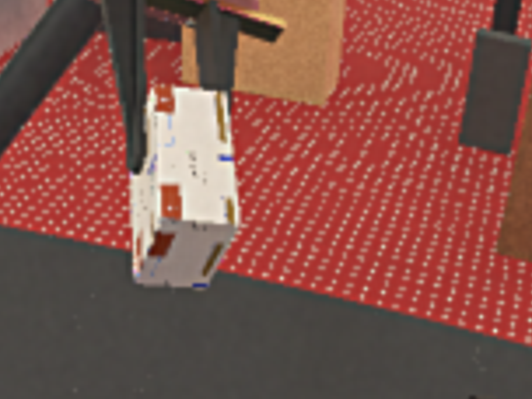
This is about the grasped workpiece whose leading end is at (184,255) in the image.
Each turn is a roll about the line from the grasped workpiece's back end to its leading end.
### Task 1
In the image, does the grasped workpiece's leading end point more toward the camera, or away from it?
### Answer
Toward
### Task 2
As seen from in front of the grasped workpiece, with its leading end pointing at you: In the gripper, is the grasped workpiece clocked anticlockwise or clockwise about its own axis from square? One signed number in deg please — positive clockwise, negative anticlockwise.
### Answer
-9
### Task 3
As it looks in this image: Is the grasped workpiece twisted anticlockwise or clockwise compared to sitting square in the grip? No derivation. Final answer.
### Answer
Anticlockwise
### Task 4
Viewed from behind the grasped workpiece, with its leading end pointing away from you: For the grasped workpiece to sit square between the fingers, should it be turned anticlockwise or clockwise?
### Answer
Anticlockwise
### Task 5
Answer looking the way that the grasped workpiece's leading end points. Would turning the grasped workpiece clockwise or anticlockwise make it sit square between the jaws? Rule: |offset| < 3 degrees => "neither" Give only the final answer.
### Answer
Anticlockwise
